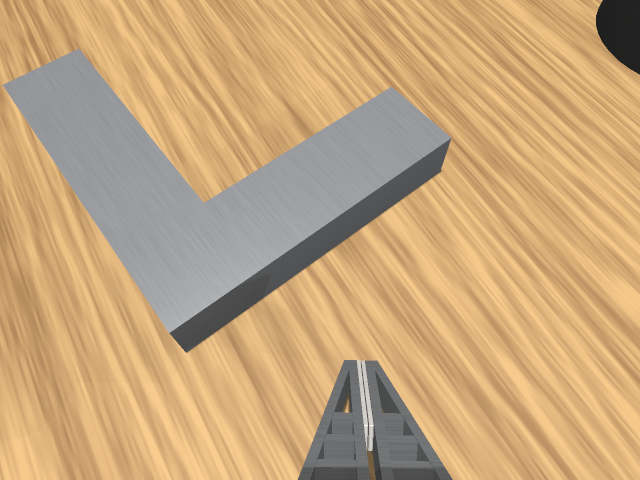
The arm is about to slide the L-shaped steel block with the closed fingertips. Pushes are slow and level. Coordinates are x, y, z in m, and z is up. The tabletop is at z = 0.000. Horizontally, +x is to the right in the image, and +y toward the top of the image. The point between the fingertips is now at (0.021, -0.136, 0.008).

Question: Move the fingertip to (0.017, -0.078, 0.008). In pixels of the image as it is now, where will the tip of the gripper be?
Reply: (341, 190)

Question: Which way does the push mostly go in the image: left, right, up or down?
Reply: up

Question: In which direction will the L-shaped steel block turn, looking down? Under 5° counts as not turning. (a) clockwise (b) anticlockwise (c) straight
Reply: b
